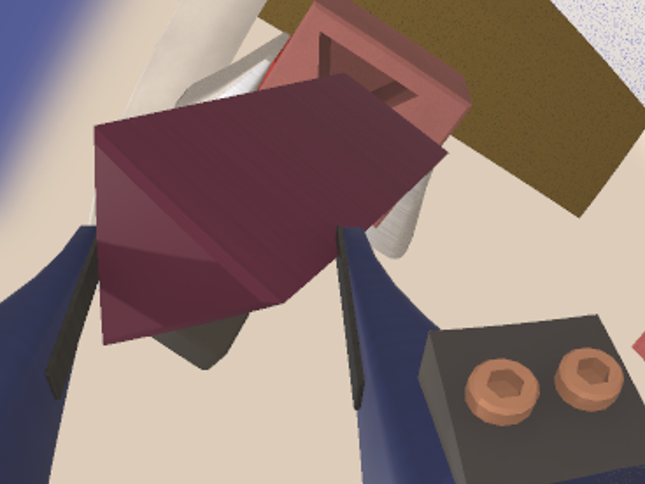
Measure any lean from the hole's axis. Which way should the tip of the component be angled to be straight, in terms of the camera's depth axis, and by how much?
Toward the camera, 7°
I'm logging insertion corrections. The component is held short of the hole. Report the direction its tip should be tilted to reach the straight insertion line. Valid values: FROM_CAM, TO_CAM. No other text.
TO_CAM
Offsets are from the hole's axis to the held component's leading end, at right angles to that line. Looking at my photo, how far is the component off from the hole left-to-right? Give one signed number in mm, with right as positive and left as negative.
+10.8 mm
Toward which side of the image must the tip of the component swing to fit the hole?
Left
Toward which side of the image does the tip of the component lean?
Right
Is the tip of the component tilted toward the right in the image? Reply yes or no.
yes
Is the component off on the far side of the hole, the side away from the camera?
Yes
